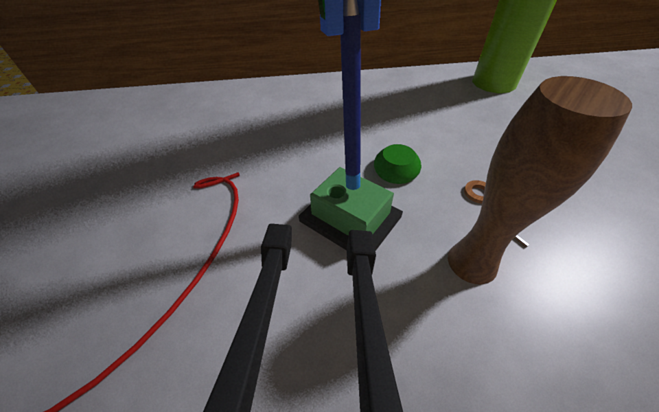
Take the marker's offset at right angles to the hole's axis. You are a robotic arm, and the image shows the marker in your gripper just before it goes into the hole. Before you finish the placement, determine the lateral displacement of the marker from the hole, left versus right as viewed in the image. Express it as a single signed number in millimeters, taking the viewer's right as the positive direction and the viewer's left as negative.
+13.9 mm

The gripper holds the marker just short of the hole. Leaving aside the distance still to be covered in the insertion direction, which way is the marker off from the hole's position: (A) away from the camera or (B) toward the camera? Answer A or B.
B

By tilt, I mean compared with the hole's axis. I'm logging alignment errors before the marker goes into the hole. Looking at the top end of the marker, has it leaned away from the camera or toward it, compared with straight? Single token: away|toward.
away

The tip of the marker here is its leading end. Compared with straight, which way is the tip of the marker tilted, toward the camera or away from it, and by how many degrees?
Toward the camera, 10°

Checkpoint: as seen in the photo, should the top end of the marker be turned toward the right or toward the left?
right

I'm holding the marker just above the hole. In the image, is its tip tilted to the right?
Yes

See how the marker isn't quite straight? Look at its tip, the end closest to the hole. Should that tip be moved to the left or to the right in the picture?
Left
